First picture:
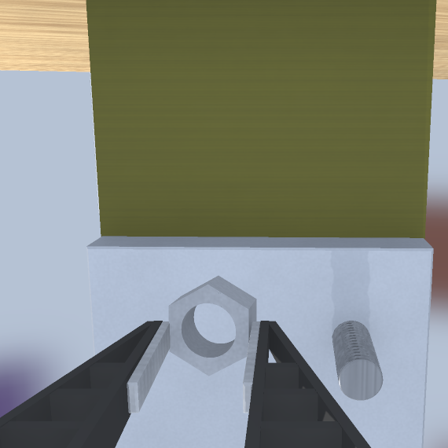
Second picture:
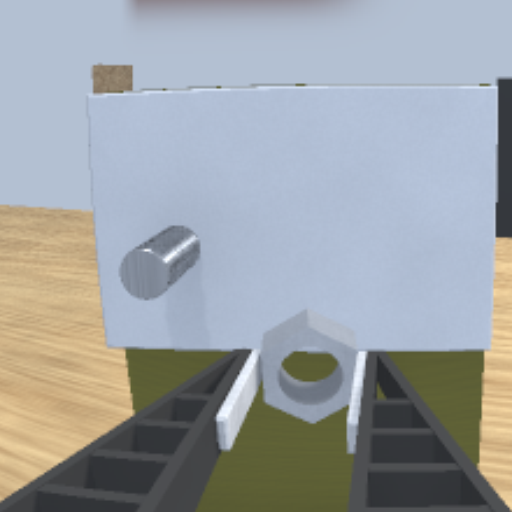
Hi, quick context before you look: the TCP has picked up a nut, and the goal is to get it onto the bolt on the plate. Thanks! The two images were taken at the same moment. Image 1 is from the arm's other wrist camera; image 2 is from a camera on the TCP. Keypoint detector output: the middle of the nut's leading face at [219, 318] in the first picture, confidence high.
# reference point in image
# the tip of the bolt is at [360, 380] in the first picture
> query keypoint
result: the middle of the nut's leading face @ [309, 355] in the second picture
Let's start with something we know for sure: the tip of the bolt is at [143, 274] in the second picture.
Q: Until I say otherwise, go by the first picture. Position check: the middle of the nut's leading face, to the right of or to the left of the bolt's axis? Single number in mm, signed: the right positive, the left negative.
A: -30.6
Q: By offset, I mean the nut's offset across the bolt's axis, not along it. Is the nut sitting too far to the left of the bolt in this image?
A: Yes
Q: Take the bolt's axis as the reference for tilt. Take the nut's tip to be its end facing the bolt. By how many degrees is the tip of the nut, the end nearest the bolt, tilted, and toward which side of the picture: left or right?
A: 6° to the right
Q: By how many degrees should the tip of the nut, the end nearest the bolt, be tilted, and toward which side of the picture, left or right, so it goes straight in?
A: 6° to the left
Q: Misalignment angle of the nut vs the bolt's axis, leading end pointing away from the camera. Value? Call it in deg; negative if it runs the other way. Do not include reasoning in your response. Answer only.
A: 4
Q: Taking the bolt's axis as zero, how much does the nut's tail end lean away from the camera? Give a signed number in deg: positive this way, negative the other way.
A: -4
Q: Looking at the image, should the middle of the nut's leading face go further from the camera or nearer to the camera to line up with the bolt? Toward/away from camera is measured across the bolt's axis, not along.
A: Further
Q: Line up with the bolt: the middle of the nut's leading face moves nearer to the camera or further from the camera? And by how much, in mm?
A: 13.5 mm further
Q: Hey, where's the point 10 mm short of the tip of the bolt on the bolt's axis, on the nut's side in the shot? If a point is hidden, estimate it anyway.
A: [366, 404]
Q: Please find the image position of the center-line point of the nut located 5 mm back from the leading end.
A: [213, 325]
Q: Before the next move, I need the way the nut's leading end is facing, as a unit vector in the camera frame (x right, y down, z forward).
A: [0.13, -0.11, 0.98]
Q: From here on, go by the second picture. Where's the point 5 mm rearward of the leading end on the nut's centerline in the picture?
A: [310, 367]
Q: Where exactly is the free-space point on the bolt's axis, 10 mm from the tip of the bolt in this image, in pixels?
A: [124, 289]
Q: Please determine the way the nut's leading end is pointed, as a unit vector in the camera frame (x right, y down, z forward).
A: [-0.13, -0.27, 0.95]
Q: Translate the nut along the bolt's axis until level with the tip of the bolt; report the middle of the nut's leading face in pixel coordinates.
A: [310, 352]
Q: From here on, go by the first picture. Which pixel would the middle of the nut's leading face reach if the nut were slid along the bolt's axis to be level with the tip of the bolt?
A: [220, 316]
